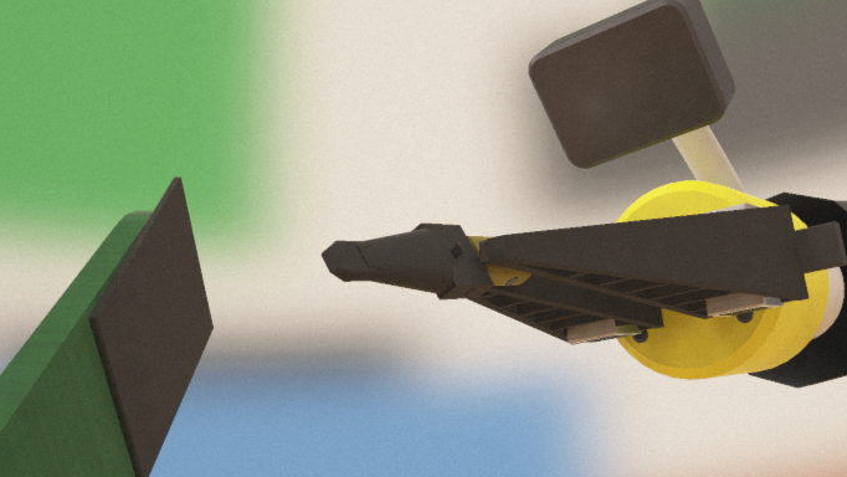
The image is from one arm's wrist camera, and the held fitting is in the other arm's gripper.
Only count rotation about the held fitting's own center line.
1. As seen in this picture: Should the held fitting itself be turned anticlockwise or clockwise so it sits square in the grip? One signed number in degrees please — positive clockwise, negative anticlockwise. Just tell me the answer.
22

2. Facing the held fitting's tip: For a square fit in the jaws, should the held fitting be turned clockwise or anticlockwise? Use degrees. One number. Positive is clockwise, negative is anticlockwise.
22
